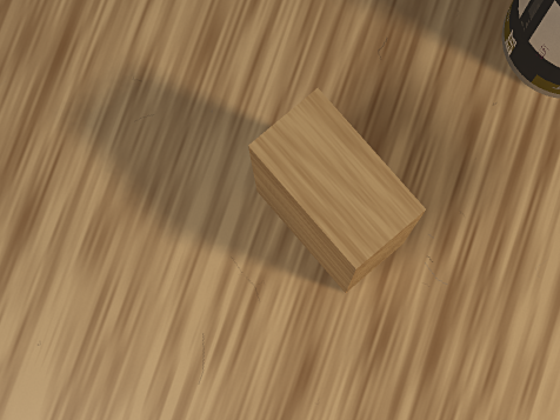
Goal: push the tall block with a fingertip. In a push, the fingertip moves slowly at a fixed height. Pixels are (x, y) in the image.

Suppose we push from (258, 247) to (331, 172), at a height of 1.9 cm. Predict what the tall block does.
It slides, and turns clockwise by about 40° (seen from above).
